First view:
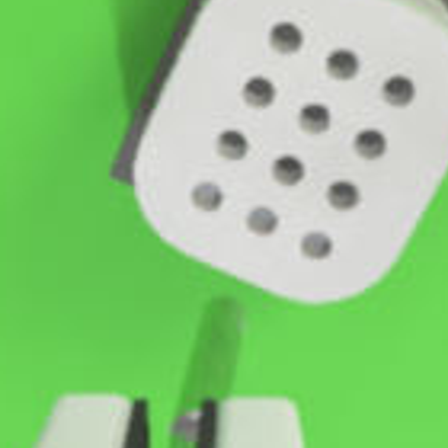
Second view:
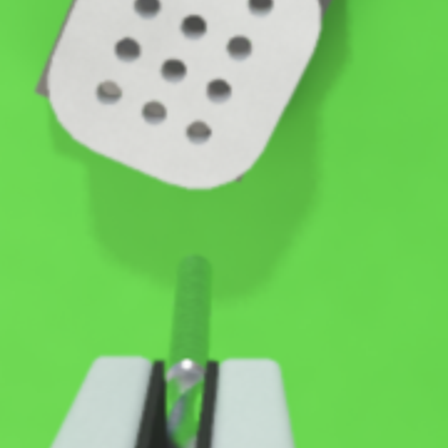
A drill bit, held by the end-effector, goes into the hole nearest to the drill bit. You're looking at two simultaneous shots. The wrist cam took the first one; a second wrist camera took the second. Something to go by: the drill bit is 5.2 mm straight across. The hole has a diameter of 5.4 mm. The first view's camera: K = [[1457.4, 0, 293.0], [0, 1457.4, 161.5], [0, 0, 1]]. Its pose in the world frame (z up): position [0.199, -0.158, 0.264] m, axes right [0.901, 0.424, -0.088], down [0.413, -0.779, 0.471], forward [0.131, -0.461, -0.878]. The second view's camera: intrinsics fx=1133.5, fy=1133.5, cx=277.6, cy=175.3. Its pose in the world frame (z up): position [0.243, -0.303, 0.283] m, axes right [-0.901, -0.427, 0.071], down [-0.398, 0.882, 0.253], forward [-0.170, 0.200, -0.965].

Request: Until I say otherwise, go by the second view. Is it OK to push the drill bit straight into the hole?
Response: Yes. It's lined up and straight, so push it straight in.
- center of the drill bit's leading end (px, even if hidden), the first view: [224, 314]
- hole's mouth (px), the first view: [258, 92]
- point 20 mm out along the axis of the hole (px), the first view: [252, 132]
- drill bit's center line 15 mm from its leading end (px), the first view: [210, 374]
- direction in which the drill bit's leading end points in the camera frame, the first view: [0.05, -0.32, 0.95]
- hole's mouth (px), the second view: [218, 91]
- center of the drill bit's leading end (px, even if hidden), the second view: [194, 268]
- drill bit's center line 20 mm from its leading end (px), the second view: [189, 344]
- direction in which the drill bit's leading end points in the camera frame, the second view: [-0.04, -0.41, 0.91]
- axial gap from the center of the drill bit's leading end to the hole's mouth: 82.9 mm
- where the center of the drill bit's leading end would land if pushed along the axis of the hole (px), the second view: [218, 90]
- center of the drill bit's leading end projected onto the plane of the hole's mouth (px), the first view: [258, 93]
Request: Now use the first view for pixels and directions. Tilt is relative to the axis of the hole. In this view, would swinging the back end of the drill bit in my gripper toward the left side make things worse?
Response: Yes
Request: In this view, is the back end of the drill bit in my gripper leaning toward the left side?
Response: Yes
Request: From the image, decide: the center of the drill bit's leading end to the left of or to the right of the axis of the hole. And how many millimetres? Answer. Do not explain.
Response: 0.0 mm
